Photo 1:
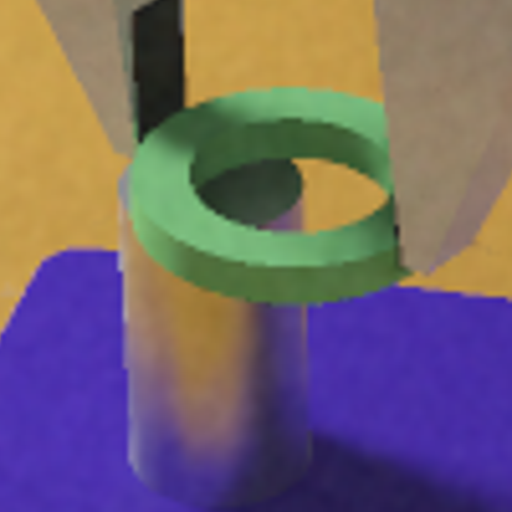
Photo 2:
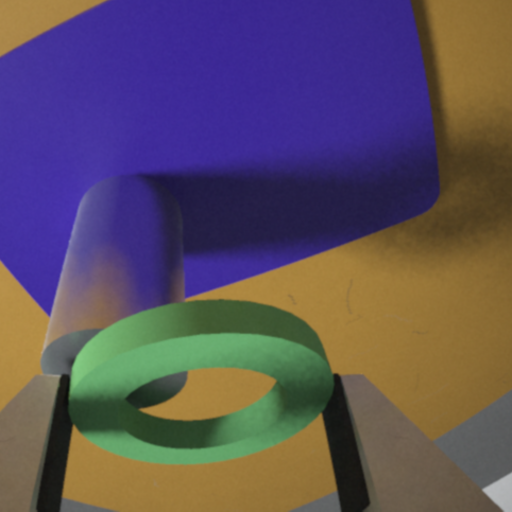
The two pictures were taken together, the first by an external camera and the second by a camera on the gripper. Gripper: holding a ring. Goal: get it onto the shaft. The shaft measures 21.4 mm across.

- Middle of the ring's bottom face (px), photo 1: [291, 214]
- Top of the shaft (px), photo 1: [210, 185]
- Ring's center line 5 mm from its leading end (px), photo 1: [292, 177]
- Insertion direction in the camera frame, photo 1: [-0.01, 0.84, 0.55]
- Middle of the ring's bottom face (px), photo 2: [199, 382]
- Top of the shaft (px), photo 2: [113, 374]
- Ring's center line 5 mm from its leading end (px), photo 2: [203, 412]
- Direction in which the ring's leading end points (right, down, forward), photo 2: [-0.06, -0.55, 0.83]
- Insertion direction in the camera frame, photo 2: [-0.01, -0.55, 0.83]
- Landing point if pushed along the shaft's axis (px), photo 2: [199, 376]
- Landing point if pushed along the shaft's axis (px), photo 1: [291, 222]

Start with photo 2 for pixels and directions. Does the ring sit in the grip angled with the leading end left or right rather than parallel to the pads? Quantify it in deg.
Left, 4°

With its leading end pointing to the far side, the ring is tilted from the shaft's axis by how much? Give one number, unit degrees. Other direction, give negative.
0

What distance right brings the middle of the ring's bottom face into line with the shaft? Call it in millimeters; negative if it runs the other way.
-12

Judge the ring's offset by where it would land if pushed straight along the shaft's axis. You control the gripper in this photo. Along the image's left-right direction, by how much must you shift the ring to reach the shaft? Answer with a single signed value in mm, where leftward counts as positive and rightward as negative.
+12 mm

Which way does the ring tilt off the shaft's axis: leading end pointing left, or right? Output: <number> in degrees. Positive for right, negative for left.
-3

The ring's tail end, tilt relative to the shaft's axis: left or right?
Right

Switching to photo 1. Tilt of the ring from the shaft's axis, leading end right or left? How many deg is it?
Left, 2°

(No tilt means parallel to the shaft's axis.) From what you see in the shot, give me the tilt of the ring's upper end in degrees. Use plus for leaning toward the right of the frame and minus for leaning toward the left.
2°

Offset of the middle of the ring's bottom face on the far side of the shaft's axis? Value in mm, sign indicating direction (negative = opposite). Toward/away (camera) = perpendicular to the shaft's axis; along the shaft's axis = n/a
-8
